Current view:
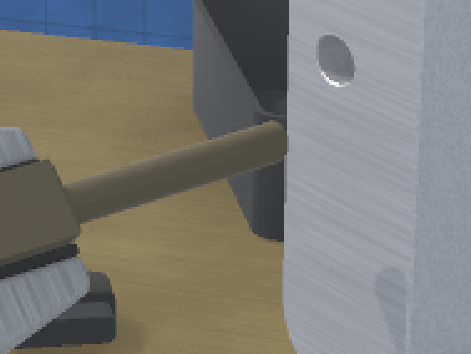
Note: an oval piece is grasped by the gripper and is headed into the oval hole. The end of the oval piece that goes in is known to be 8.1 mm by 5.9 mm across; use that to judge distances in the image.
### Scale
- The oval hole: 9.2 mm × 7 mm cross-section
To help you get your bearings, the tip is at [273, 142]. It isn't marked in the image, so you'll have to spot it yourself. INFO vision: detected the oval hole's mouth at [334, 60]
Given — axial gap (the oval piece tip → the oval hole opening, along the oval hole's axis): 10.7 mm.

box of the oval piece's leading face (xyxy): [259, 121, 288, 162]
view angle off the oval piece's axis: 57°
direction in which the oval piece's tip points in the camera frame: [0.84, -0.24, 0.48]
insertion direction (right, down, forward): [0.86, -0.17, 0.48]
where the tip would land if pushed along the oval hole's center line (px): [333, 129]
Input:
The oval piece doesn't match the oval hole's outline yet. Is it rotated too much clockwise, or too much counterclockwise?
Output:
It's rotated too much counterclockwise.
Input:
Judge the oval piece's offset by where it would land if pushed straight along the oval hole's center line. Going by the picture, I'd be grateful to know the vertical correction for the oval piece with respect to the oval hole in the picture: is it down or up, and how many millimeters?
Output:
Up, 10 mm
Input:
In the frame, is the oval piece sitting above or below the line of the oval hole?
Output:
Below
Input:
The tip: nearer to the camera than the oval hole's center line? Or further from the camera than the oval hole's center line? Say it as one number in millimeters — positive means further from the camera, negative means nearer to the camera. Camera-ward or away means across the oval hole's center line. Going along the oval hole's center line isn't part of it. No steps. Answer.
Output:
4
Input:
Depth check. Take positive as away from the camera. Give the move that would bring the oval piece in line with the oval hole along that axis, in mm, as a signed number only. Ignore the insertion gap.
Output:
-4
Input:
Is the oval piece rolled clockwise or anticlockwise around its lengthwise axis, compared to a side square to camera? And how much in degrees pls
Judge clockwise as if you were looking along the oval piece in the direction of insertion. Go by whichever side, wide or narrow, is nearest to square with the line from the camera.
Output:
14° anticlockwise
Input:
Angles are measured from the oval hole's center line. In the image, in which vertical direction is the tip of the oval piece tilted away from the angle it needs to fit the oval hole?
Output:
Up
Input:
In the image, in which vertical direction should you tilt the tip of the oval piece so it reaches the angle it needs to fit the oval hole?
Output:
Down
